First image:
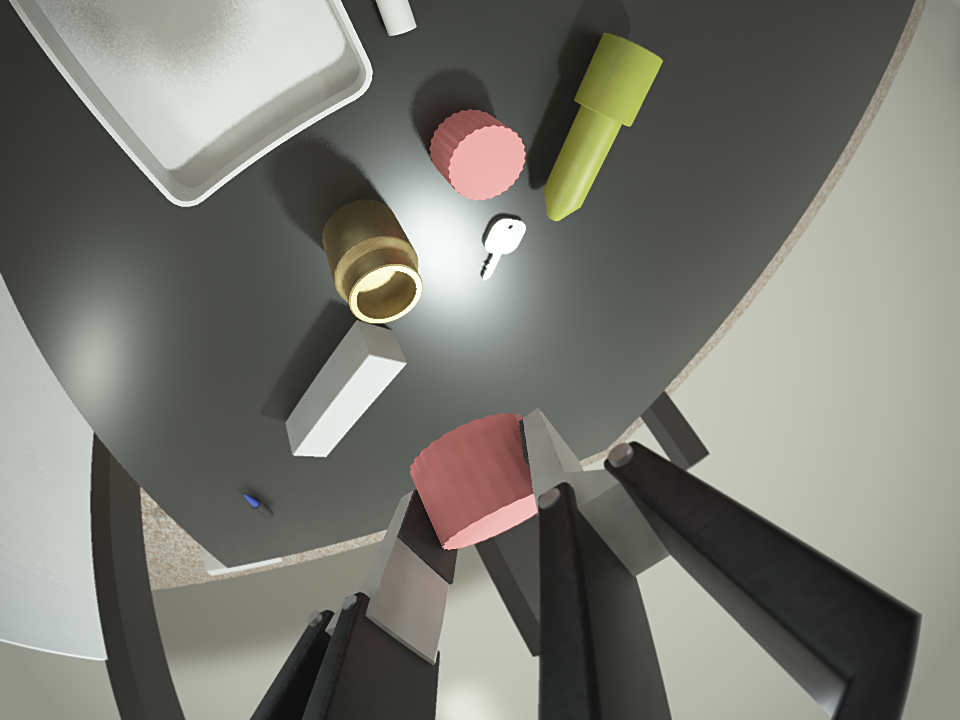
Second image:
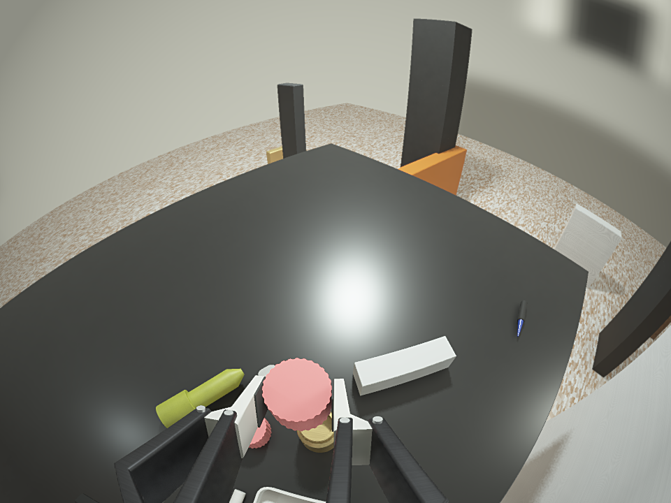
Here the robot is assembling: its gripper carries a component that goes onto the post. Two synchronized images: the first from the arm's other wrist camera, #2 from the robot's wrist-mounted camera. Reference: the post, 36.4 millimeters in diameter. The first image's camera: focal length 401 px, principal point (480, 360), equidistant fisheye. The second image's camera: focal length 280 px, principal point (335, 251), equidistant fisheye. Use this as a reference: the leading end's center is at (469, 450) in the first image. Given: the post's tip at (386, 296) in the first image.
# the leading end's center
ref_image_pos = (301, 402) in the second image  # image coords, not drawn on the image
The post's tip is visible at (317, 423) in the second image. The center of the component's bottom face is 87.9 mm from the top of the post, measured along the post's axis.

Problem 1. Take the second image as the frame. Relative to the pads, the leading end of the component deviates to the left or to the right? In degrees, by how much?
0°
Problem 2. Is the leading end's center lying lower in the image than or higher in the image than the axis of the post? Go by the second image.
Lower
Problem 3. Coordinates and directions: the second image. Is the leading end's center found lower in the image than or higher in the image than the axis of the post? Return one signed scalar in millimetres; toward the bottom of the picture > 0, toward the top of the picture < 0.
5.1
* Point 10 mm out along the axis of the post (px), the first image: (393, 310)
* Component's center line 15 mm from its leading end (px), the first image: (488, 488)
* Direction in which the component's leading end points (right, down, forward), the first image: [-0.43, -0.74, 0.52]
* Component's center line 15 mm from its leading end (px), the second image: (298, 395)
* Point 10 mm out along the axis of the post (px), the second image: (316, 421)
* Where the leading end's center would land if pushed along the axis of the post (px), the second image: (311, 428)
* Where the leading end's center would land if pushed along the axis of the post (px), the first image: (389, 283)
